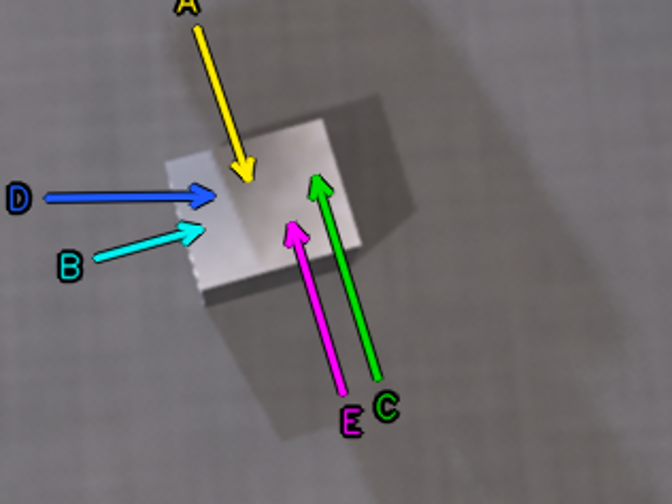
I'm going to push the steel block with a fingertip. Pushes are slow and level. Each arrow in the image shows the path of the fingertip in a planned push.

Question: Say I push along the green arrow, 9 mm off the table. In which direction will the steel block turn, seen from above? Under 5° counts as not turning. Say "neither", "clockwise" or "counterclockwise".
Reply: counterclockwise
